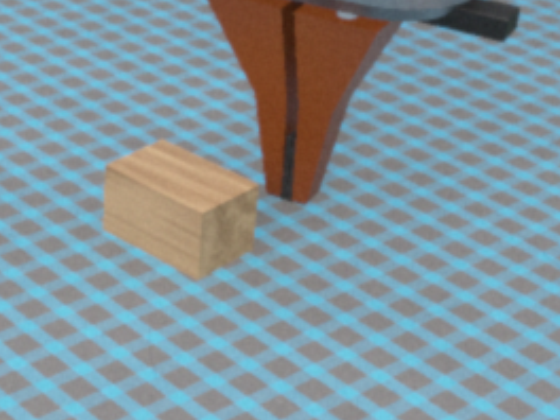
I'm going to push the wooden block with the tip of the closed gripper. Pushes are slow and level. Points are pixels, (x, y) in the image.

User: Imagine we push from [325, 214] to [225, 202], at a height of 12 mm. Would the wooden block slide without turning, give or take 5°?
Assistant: Yes.
